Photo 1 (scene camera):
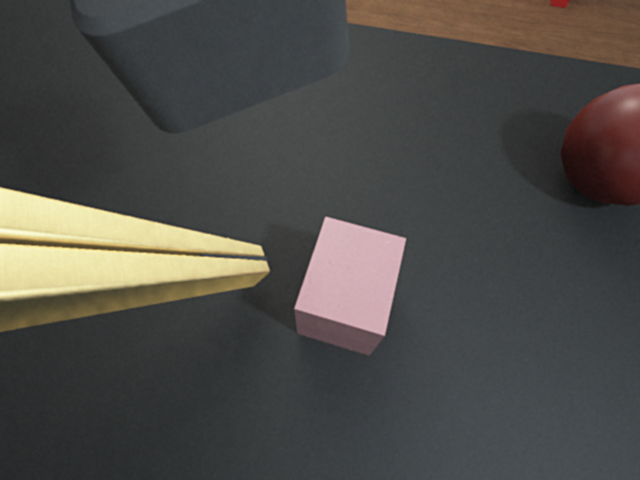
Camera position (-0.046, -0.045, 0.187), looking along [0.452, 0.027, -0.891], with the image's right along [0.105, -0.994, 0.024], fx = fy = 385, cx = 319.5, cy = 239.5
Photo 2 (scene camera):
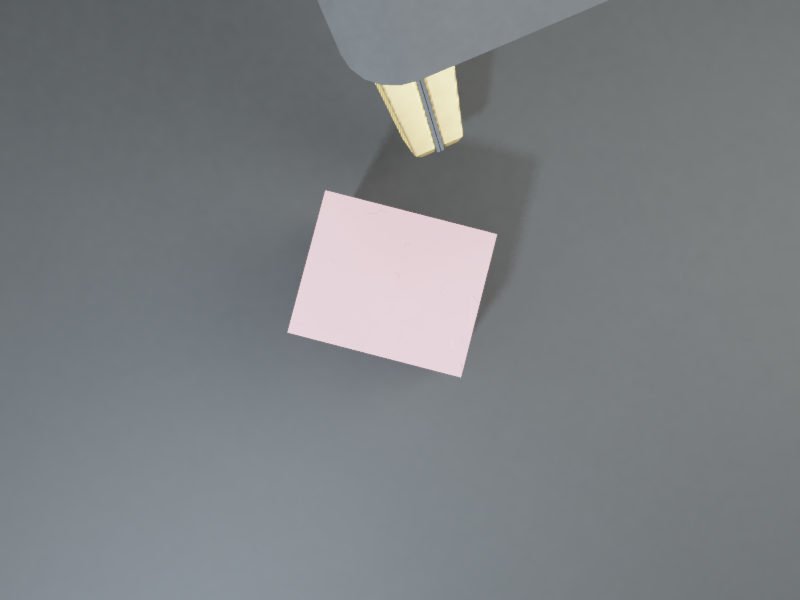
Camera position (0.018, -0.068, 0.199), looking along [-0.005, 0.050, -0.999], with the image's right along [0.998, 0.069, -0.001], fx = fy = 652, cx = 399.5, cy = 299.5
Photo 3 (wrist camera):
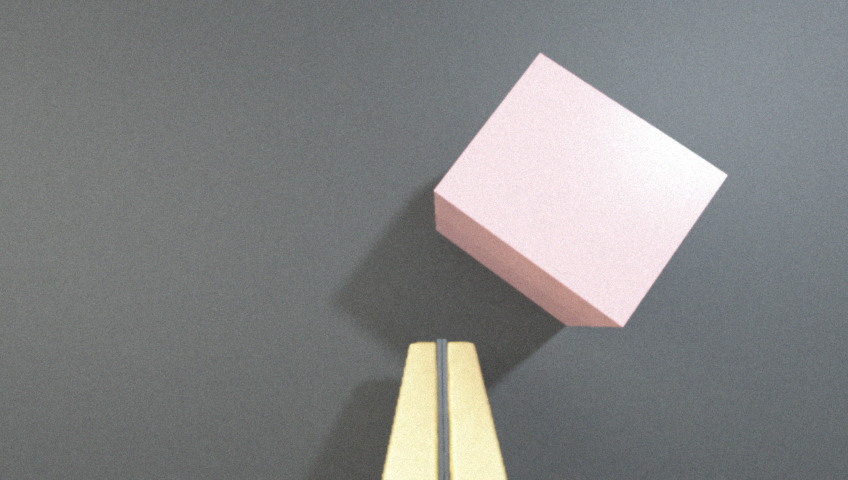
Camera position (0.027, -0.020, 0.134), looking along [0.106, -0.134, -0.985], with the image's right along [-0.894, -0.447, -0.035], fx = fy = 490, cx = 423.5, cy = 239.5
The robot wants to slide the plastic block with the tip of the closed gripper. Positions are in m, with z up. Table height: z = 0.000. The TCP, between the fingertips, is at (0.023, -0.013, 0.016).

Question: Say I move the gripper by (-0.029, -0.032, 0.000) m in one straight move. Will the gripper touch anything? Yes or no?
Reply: Yes

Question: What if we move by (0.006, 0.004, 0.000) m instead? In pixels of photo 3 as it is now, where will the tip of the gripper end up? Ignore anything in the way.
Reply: (409, 362)
